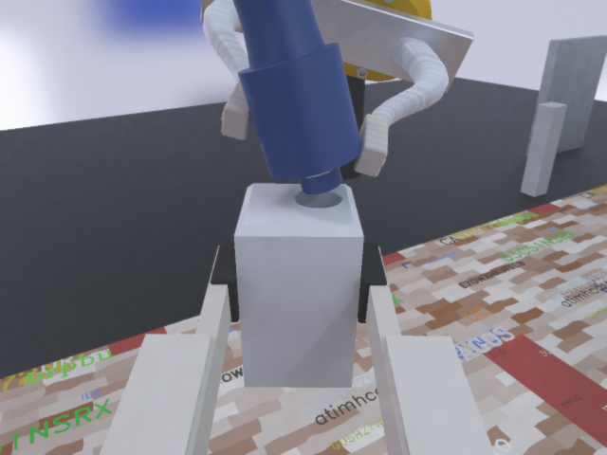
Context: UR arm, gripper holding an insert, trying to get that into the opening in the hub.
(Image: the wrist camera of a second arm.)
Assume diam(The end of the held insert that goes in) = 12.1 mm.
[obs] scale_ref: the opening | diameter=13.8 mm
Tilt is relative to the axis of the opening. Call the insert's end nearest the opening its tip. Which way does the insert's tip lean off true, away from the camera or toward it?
Toward
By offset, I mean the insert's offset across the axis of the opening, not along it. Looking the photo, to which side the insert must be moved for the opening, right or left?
Left
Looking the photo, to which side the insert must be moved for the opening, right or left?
Left
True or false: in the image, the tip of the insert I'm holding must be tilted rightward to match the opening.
False
